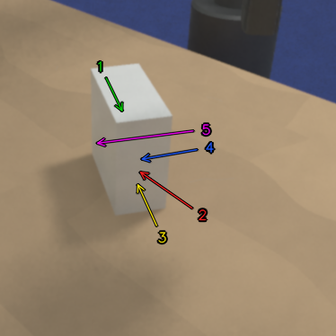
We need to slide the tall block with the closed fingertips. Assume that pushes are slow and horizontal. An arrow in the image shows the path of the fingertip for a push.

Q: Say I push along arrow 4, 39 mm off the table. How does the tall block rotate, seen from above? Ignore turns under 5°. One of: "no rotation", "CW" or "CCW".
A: CW
